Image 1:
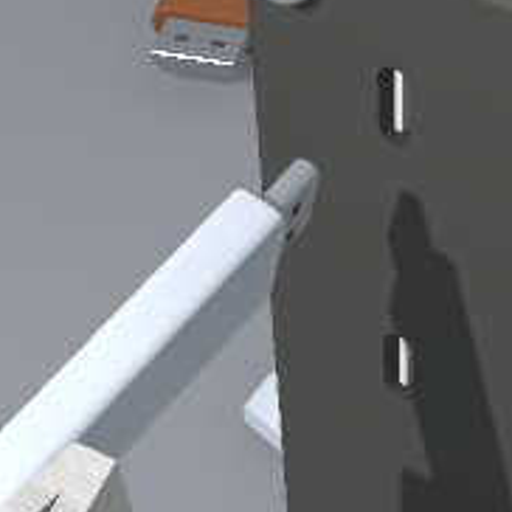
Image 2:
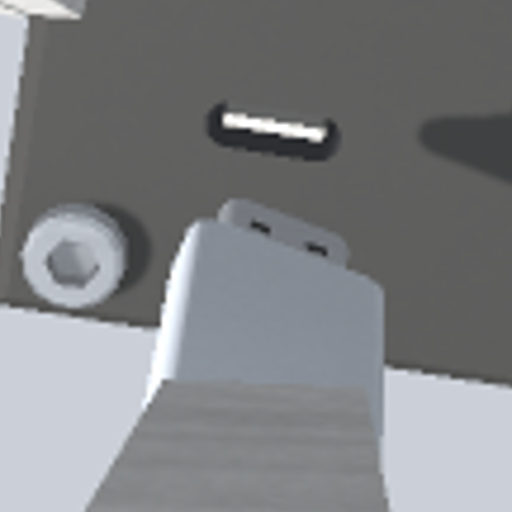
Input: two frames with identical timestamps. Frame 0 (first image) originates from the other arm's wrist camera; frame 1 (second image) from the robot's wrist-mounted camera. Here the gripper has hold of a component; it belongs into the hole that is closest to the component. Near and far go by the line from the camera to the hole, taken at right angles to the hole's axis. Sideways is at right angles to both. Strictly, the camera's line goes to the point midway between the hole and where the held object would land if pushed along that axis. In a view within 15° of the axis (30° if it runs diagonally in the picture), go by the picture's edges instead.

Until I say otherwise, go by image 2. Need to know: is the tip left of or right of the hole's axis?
Right
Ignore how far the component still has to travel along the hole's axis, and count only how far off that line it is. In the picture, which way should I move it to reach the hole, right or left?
left
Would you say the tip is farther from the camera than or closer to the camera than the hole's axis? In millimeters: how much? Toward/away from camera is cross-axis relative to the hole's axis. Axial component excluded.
Farther, 2 mm
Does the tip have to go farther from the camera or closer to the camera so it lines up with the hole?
Closer
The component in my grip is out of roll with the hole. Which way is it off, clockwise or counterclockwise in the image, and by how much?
Clockwise, by 12.7°.
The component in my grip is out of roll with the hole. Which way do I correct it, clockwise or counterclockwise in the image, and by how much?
Counterclockwise, by 12.7°.
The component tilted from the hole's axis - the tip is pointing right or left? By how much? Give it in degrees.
0.0 degrees
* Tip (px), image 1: (303, 190)
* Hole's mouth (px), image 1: (393, 107)
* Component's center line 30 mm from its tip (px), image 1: (82, 423)
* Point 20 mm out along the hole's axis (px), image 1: (259, 250)
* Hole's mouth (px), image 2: (273, 131)
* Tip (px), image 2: (283, 232)
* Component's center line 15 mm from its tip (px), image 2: (271, 347)
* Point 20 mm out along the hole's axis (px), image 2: (256, 265)
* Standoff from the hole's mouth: 11 mm
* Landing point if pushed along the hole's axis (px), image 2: (291, 160)
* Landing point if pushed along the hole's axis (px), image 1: (377, 113)
